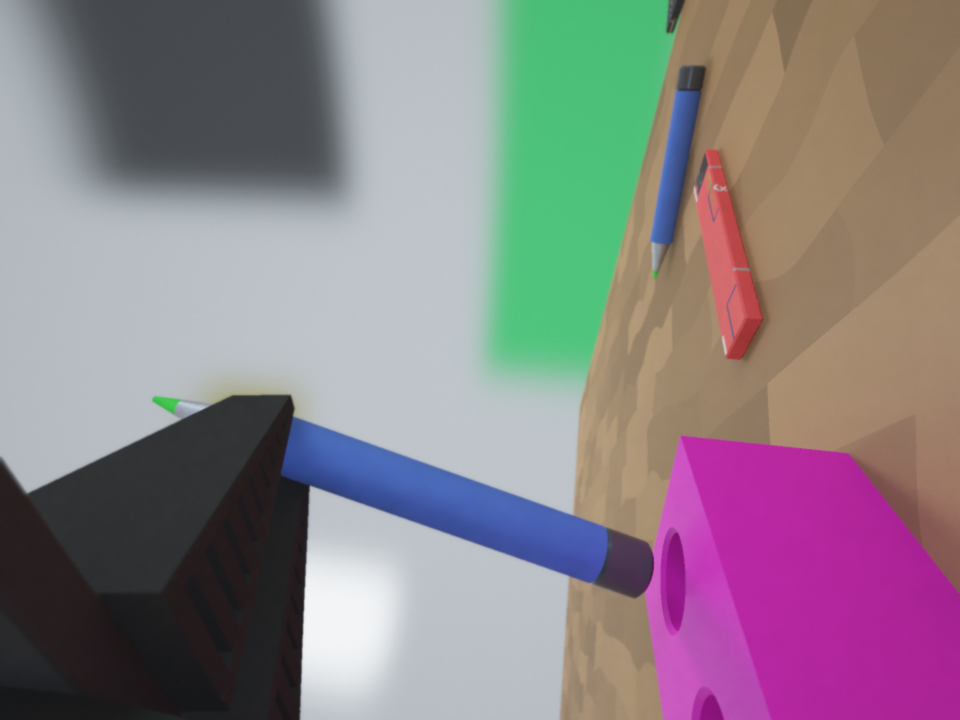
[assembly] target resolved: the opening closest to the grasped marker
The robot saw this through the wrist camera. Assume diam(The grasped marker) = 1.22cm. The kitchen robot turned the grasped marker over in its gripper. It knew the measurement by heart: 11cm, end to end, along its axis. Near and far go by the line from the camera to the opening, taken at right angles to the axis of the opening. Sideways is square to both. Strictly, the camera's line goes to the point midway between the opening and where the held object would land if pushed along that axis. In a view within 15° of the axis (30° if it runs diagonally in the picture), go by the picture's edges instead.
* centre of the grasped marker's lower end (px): x=642, y=570
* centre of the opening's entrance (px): x=671, y=579
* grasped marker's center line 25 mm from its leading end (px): x=534, y=532
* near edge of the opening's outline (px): x=684, y=581
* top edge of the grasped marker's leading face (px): x=646, y=546
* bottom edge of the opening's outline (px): x=671, y=630
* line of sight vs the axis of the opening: 76°
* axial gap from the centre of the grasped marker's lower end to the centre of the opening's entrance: 5.3 mm
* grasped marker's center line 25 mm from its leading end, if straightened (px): x=527, y=553
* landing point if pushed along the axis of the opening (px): x=667, y=573
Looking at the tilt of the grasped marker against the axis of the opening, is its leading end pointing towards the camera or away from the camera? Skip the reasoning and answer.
away
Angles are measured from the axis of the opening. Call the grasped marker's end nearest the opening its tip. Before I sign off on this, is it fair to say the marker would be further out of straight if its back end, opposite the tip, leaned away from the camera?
No
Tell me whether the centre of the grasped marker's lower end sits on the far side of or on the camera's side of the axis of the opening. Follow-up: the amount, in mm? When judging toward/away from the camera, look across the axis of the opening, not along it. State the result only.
3.6 mm to the far side
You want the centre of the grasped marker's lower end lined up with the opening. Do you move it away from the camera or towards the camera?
towards
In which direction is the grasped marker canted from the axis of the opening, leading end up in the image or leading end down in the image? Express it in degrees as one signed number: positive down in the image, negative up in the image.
10
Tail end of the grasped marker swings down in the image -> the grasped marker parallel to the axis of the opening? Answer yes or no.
yes
